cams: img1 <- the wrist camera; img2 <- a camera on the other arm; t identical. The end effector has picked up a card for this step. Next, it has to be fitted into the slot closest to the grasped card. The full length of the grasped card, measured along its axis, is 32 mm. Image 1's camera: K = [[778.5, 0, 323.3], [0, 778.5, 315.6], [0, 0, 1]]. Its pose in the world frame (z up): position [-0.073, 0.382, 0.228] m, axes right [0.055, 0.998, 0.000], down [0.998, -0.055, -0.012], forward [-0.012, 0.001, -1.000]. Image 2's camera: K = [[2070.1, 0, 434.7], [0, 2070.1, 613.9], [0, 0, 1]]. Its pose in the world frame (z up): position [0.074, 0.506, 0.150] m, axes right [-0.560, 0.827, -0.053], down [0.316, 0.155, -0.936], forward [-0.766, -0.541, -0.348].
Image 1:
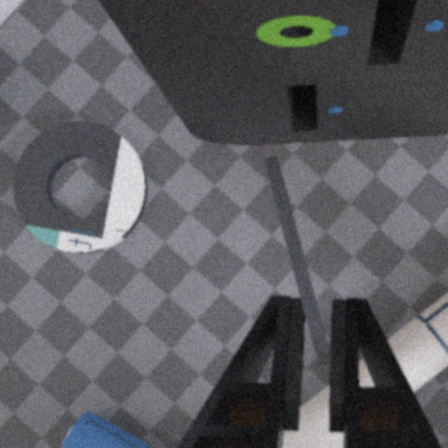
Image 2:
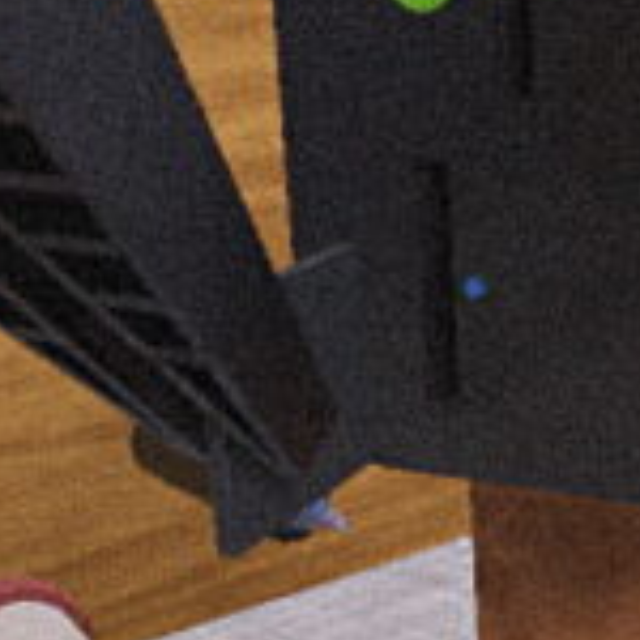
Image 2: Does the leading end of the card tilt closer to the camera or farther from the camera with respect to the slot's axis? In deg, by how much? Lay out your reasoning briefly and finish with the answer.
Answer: Leading end at (355, 355)
30 mm back along its center line: (224, 431)
If it were straight, that would be at (171, 424)
The difference has a component of 43.1 px closer to the camera
At about 7.61 px/mm, that's 43.1 / 7.61 = 5.7 mm
Its back end leans asin(5.7 / 30) = 11° that way, so its leading end points farther from the camera
=> 11° farther
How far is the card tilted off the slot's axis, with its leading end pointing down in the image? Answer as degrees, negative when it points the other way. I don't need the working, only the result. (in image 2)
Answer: -4
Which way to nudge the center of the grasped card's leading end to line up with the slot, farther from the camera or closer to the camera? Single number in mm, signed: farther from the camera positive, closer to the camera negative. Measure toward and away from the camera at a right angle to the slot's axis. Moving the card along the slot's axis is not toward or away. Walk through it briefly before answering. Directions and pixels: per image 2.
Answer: Image 2: leading end at (355, 355), slot at (437, 284)
Image 1: leading end at (275, 172), slot at (303, 110)
Let g be the gap along the axis, d the offset away from image 2's camera, and s the offset downward in image 2
s ≈ 4.2 mm
In image 2 it looks 10.7 mm out along the axis: 0.59 g + 0.81 d - 0.01 s = 10.7
In image 1 it looks 9.7 mm out along the axis: 0.96 g + 0.1 d + 0.25 s = 9.7
Solving: g = 8.3 mm, d = 7.2 mm
=> -7.2
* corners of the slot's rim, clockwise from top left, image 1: (286, 85), (316, 84), (317, 130), (293, 131)
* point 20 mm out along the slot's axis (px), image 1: (310, 237)
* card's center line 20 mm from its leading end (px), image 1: (306, 289)
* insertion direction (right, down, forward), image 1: [-0.05, -1.00, 0.01]
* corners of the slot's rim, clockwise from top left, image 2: (413, 160), (447, 161), (459, 404), (427, 400)
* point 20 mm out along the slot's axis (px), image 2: (325, 322)
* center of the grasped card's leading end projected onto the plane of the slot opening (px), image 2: (400, 339)
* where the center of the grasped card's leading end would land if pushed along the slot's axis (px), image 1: (272, 123)
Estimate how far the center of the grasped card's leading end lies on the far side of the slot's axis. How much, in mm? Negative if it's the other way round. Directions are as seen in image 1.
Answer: +6.6
